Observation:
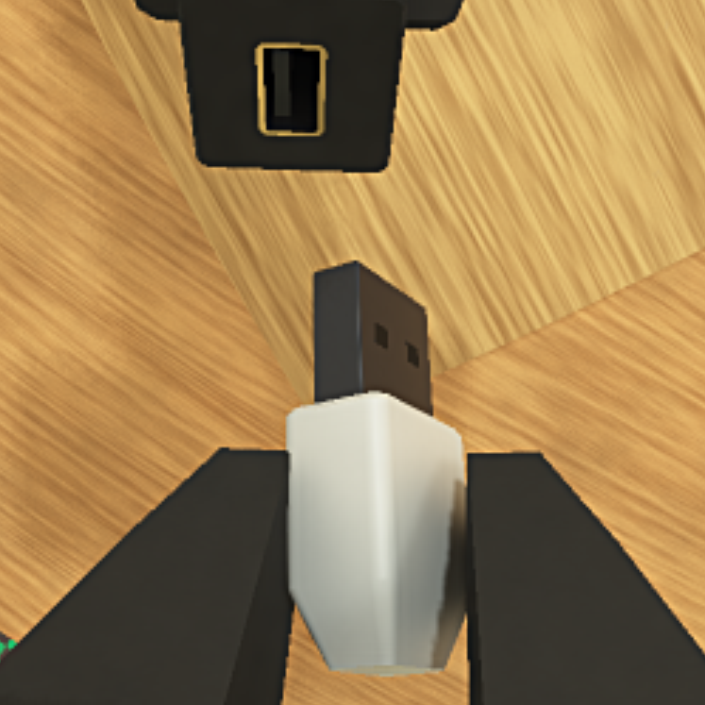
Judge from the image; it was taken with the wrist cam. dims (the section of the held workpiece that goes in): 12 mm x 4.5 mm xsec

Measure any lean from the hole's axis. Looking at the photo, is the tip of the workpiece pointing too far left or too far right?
It's pointing too far left.
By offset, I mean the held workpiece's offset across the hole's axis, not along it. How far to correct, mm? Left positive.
7.3 mm
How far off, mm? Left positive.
-7.3 mm
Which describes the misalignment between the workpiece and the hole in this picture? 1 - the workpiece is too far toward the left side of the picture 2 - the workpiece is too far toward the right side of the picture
2
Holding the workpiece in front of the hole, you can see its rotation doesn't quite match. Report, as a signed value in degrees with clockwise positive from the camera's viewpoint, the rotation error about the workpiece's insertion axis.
-33 degrees
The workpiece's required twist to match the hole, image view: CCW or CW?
CW
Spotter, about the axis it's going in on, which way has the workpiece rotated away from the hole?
Counterclockwise
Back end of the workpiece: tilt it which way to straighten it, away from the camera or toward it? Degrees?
Toward the camera, 2°
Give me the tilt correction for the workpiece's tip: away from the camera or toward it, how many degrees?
Away from the camera, 2°
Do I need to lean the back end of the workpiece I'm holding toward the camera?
Yes.
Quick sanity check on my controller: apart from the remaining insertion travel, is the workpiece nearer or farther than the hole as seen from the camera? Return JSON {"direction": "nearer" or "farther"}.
{"direction": "farther"}
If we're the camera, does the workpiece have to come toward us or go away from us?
toward us
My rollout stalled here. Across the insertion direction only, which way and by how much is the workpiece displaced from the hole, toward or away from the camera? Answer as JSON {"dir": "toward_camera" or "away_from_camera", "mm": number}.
{"dir": "away_from_camera", "mm": 7.2}
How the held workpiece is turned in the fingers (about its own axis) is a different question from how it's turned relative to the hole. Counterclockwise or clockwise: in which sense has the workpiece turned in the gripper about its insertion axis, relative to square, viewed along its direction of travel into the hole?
Counterclockwise
